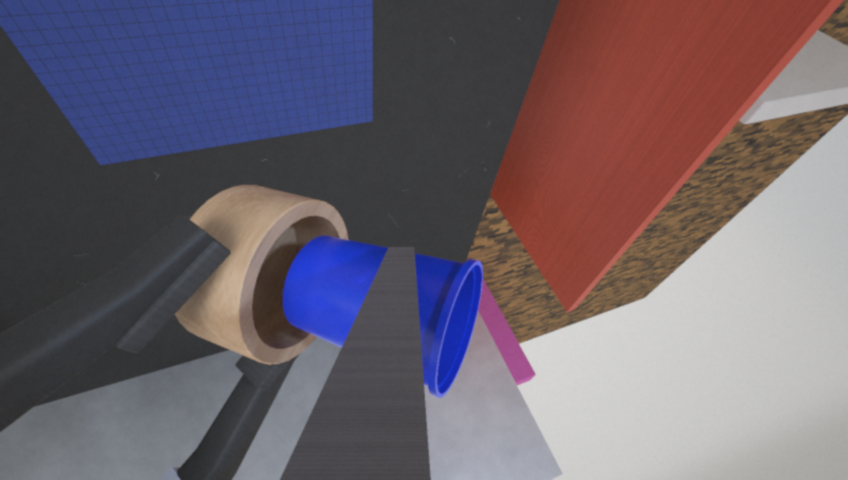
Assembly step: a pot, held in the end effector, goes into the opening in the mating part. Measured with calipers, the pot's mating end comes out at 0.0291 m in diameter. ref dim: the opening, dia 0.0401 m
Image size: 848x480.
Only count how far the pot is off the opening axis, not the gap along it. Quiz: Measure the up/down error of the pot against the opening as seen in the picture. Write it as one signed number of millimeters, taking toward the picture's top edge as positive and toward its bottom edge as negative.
+1.3 mm
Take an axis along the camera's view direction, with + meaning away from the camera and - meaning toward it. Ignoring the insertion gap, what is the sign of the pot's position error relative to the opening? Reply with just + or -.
+
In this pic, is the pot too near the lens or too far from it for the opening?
Too far
